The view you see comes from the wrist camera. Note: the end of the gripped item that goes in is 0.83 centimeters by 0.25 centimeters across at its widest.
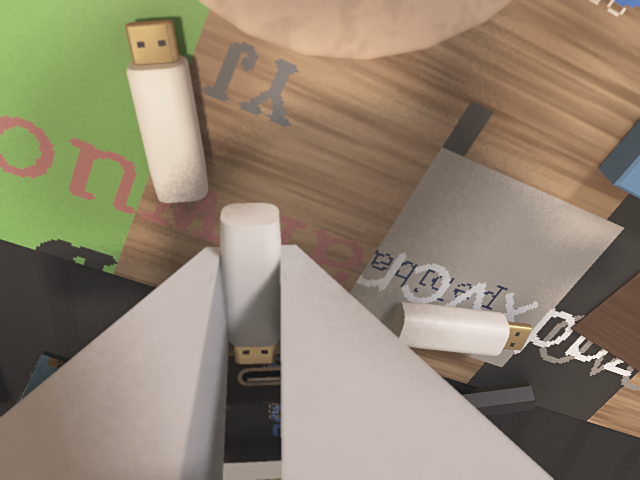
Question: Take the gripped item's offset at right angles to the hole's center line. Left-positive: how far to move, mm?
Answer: -1.3 mm

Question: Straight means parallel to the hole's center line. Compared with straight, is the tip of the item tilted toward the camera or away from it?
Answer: The tip is tilted 3° toward the camera.

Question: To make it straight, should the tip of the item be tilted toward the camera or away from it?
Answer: The tip should be tilted 3° away from the camera.
